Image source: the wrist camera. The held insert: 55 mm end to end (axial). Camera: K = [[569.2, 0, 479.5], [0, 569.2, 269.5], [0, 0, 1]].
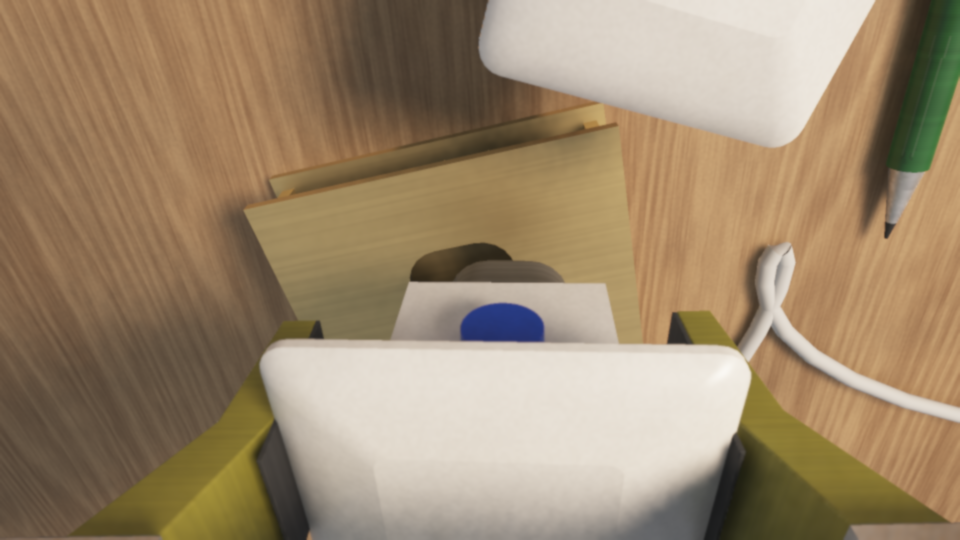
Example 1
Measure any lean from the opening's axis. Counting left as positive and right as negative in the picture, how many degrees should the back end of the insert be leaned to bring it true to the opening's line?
-4°

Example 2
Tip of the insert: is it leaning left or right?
Right.

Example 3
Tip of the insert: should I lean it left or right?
Left.

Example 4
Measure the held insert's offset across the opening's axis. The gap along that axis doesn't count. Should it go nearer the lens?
No

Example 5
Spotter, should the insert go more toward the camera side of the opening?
No

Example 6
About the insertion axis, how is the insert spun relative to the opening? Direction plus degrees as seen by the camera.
CW 11°

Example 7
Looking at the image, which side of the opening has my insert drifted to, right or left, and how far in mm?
Right, 10.1 mm

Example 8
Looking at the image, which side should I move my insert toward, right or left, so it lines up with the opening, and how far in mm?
Left, 10.1 mm

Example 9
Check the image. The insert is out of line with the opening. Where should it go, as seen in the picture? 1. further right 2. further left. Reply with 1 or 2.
2
